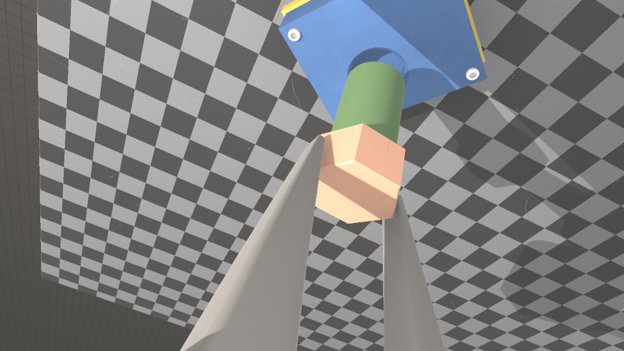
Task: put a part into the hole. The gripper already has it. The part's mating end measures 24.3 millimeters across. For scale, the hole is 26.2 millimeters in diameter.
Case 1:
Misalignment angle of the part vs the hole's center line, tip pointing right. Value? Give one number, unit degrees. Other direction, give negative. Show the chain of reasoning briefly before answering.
Tip at (375, 86)
50 mm back along its center line: (354, 178)
If it were straight, that would be at (371, 165)
The difference has a component of 16.0 px left
At about 3.07 px/mm, that's 16.0 / 3.07 = 5.2 mm
Its back end leans asin(5.2 / 50) = 6° that way, so its tip points right
So: 6
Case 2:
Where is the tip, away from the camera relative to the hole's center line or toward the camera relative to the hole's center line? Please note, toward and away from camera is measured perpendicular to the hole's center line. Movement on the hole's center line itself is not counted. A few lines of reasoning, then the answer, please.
Tip at (375, 86), hole at (377, 76)
Gap along the axis ≈ 29.2 mm
Pushed straight in, it lands at (376, 55)
Its miss has a component of 21.1 px toward the camera
Scale that way ≈ 1.95 px/mm
Offset = 21.1 / 1.95 = 10.8 mm
So: toward
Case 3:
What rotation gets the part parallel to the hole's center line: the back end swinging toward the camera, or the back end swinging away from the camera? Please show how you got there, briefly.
Tip at (375, 86)
50 mm back along its center line: (354, 178)
If it were straight, that would be at (371, 165)
The difference has a component of 15.4 px away from the camera
At about 2.28 px/mm, that's 15.4 / 2.28 = 6.8 mm
Its back end leans asin(6.8 / 50) = 8° that way, so its tip points toward the camera
So: toward
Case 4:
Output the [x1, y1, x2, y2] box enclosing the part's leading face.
[346, 61, 405, 109]
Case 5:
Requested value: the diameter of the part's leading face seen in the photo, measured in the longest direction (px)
59 px
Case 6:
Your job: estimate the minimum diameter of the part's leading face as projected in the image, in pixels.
48 px
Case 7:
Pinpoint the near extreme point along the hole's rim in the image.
(378, 50)
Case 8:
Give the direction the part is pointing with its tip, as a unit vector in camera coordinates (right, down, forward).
[0.23, -0.75, 0.62]
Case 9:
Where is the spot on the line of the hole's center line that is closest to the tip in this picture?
(376, 109)
